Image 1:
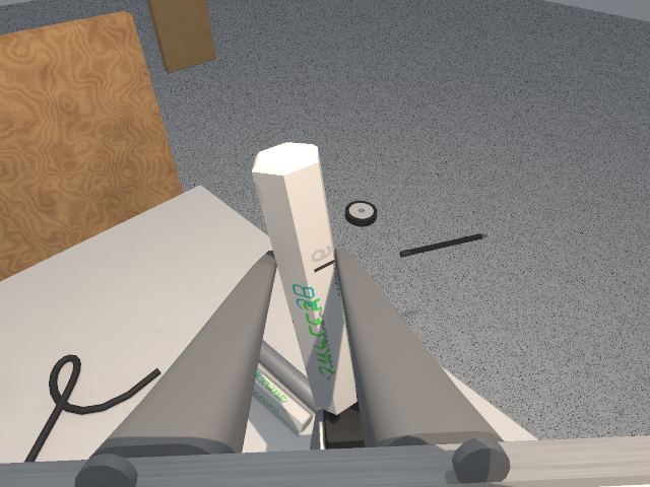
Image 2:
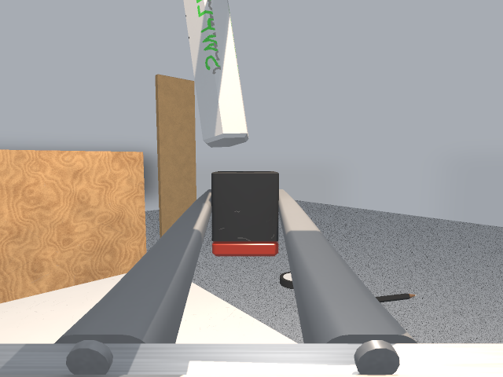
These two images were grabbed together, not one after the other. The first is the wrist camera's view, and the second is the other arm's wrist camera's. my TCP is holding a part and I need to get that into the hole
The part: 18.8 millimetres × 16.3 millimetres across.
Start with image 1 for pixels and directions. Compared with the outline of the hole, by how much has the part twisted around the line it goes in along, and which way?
Clockwise, 2°.
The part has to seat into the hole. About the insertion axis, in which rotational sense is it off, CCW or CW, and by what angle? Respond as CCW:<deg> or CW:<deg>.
CW:2
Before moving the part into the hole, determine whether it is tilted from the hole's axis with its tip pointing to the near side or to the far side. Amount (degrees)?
6° to the near side
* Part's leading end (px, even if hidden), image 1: (335, 394)
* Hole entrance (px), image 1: (351, 407)
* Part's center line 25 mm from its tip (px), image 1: (327, 354)
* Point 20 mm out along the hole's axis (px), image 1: (355, 384)
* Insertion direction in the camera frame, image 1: [-0.02, 0.73, 0.69]
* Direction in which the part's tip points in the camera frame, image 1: [0.14, 0.80, 0.58]
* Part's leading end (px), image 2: (227, 142)
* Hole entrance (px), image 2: (245, 171)
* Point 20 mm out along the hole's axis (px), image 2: (245, 117)
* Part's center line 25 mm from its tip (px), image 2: (217, 78)
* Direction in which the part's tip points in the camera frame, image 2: [0.15, 0.99, -0.07]
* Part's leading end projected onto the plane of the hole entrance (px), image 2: (227, 171)
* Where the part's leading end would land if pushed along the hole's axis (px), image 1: (334, 406)
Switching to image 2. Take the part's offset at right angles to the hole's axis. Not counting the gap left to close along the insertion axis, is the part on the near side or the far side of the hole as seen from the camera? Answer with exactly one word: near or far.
far
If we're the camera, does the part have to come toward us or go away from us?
toward us
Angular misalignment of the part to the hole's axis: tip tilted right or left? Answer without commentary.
Right
